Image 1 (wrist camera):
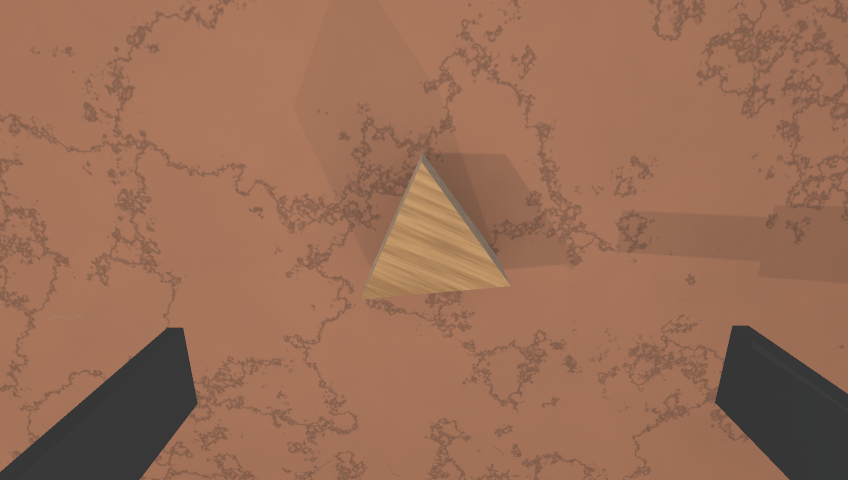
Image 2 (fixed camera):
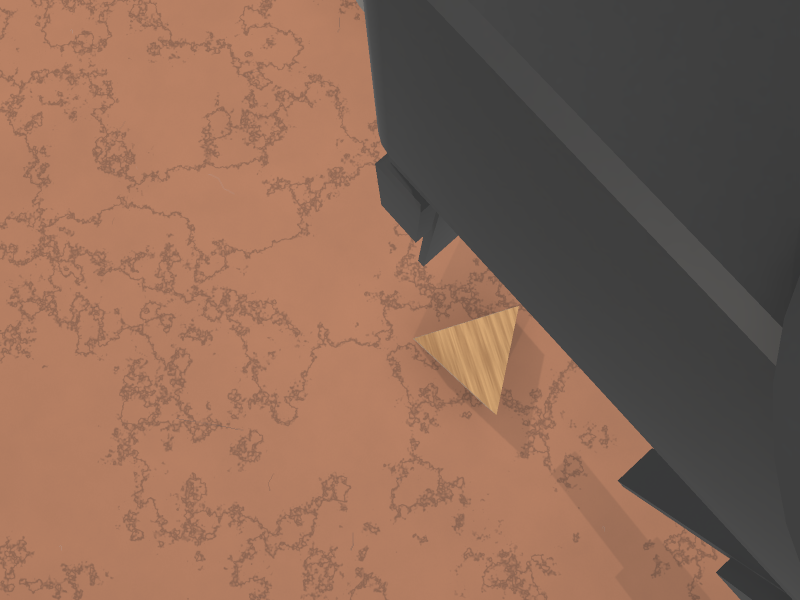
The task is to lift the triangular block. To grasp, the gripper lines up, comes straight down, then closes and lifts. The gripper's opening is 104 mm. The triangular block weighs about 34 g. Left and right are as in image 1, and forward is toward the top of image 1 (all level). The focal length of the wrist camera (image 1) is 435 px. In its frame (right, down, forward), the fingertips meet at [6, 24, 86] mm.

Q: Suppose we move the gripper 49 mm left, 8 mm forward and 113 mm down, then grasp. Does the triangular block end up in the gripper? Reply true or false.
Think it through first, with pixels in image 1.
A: Open fingertips: [209, 202] and [445, 201]
Their height above the table: 11 mm
Way in: a finger hits the triangular block at [450, 234].
Answer: false
